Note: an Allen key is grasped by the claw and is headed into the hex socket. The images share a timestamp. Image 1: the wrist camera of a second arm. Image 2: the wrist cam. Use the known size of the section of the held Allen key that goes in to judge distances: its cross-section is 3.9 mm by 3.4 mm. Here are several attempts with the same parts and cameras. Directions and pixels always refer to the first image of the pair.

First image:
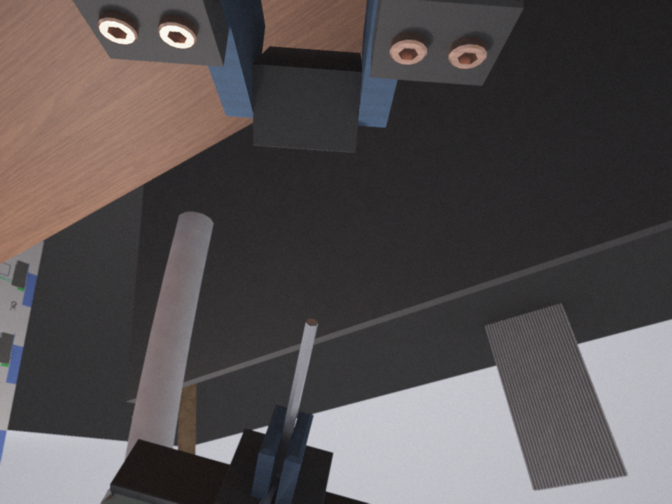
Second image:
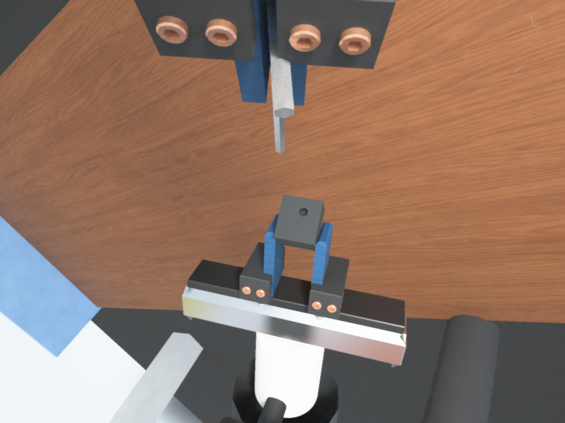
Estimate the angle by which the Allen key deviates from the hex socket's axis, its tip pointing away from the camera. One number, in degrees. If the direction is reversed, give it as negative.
-0.8
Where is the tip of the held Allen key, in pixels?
(312, 321)
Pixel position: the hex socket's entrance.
(303, 126)
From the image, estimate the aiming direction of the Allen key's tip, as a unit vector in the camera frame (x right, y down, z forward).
[0.19, -0.84, -0.51]

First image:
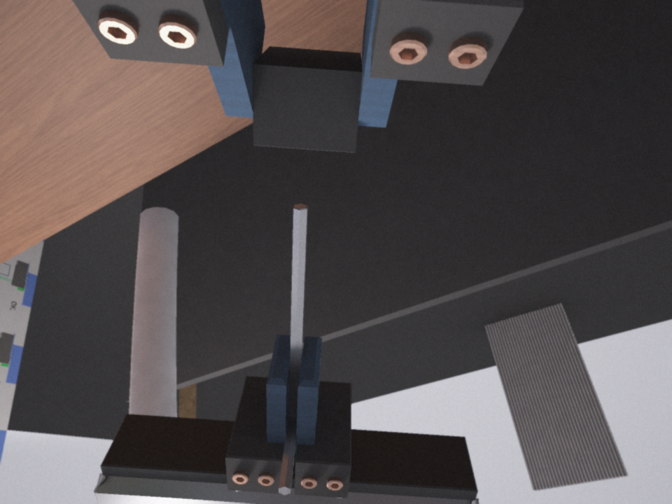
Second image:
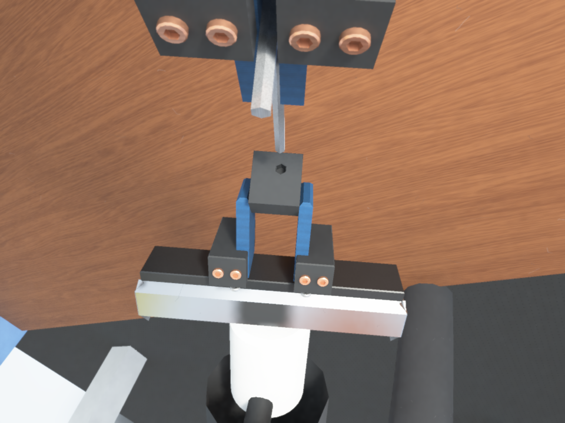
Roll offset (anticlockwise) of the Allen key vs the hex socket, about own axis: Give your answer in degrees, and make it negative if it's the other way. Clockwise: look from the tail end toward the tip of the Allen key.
0.0
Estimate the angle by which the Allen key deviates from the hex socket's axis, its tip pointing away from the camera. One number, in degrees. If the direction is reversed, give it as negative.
0.0
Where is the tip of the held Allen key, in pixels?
(300, 206)
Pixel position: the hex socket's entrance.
(303, 126)
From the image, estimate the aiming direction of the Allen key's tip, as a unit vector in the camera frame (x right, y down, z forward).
[0.06, -0.86, -0.51]
